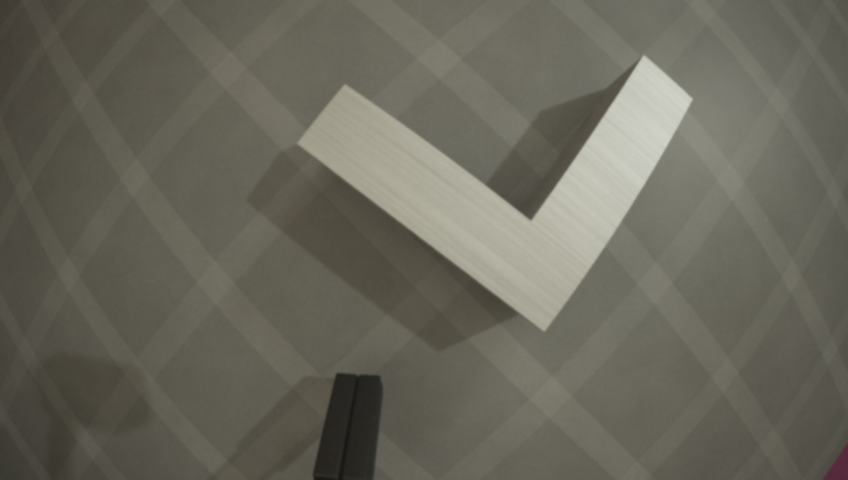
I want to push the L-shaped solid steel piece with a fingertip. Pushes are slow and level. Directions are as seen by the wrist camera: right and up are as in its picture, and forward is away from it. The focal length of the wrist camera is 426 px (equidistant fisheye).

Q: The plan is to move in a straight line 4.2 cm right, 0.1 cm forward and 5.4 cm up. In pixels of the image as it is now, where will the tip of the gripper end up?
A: (497, 212)

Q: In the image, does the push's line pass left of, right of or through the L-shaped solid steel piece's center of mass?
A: Through it

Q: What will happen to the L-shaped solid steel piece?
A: It slides along with almost no turn.
